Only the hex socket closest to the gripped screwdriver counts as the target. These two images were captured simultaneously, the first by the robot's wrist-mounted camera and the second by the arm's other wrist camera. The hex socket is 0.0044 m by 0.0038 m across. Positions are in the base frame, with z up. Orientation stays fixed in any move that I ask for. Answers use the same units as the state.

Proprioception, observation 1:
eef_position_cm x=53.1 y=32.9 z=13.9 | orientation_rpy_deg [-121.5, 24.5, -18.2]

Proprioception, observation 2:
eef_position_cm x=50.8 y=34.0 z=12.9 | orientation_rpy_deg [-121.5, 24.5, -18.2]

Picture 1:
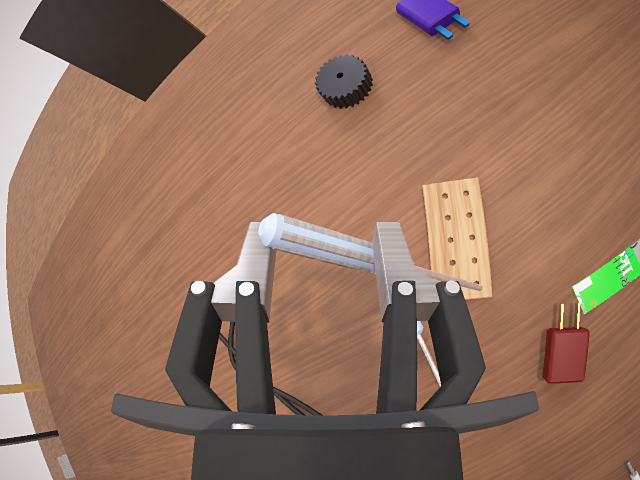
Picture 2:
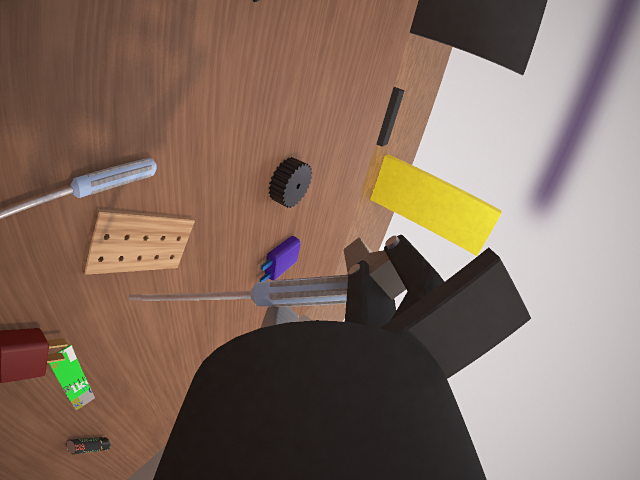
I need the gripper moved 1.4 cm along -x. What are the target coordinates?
x=49.4 y=34.0 z=12.9
